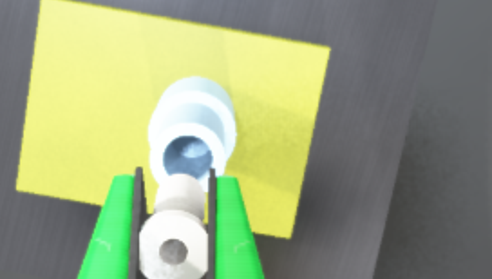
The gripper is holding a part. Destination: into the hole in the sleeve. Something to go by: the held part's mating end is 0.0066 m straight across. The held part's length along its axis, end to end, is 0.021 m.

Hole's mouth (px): (187, 160)
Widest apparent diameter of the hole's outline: 51 px
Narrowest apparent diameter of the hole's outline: 50 px
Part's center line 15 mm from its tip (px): (175, 234)
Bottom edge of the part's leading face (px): (181, 219)
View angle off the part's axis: 17.6°
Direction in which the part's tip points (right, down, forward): [0.02, -0.30, 0.95]
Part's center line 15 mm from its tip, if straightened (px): (175, 227)
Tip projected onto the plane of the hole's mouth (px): (187, 159)
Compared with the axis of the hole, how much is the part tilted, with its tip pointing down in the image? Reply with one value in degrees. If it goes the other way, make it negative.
-3.3
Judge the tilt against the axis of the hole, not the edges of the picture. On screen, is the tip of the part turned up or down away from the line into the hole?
up
